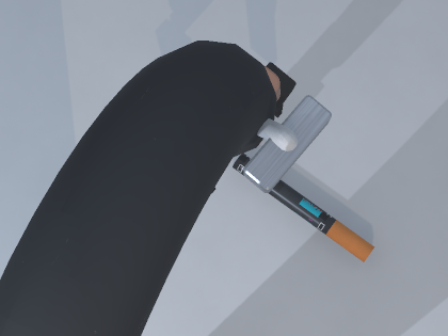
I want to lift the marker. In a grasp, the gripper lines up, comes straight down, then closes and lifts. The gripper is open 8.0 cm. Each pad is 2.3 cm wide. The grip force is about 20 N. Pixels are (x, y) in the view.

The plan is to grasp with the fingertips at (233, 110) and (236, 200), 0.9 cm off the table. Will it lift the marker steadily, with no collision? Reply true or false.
false
